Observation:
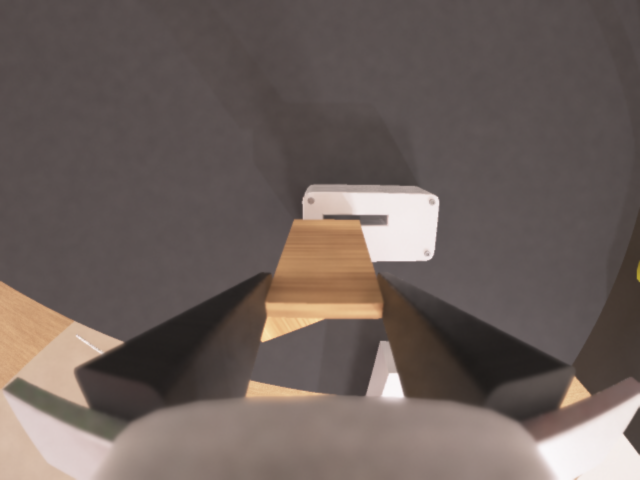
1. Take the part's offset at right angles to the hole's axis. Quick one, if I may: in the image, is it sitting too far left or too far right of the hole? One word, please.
left
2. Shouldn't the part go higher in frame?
Yes
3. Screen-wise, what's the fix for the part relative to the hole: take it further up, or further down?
Take it further up on the screen.
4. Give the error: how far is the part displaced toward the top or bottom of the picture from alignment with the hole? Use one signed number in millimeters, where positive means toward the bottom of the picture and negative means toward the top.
+2 mm
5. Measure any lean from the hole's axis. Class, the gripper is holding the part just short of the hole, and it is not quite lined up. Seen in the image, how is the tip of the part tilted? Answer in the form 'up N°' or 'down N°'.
up 4°
